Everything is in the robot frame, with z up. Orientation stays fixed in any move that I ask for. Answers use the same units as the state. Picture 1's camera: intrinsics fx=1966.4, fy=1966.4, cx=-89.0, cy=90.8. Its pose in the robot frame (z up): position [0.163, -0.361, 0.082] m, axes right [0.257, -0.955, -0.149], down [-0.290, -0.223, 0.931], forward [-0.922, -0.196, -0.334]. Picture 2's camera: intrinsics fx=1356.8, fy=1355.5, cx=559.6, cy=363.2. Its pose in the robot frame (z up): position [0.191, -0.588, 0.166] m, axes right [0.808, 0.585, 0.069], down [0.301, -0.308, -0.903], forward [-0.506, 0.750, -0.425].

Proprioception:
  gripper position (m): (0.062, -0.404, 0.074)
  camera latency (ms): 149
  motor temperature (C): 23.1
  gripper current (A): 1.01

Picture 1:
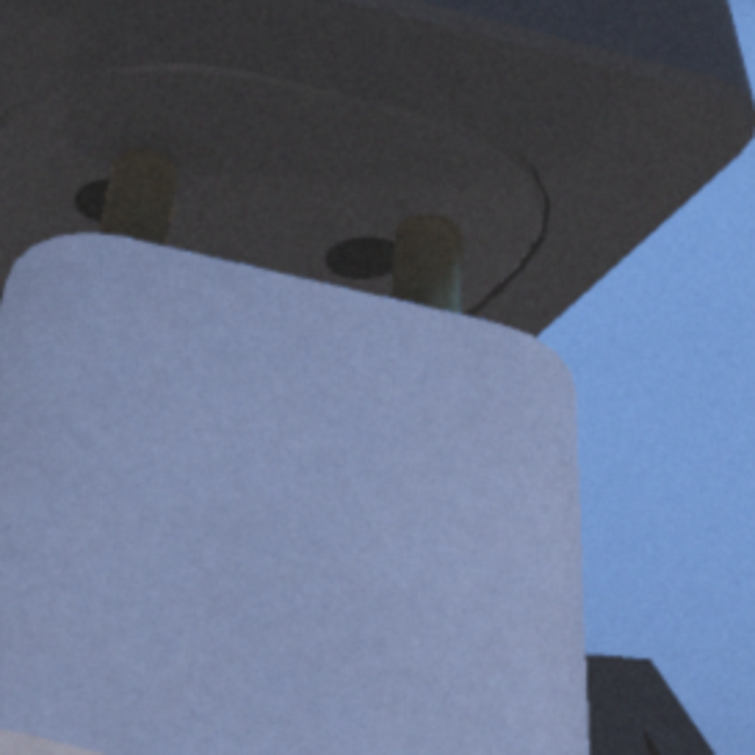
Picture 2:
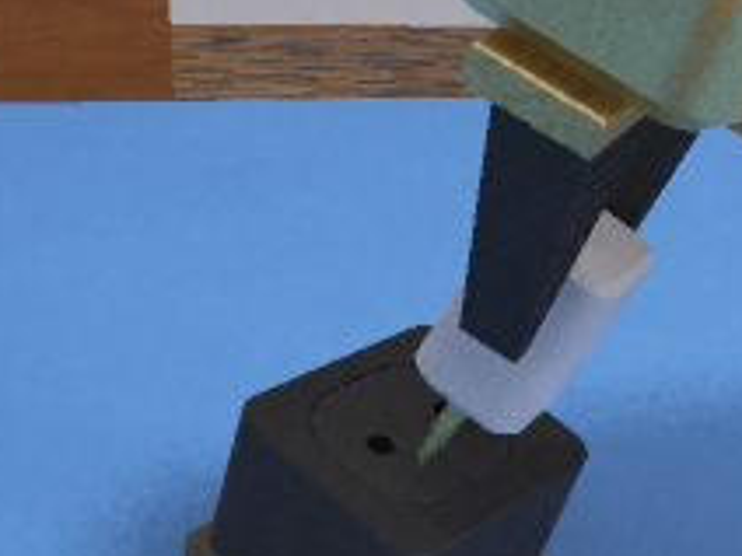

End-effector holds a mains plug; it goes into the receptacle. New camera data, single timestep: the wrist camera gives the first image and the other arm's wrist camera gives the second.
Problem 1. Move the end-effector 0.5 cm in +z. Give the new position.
(0.062, -0.404, 0.079)
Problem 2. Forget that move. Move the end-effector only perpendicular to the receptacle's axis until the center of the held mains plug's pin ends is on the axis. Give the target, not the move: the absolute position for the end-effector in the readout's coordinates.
(0.055, -0.404, 0.076)
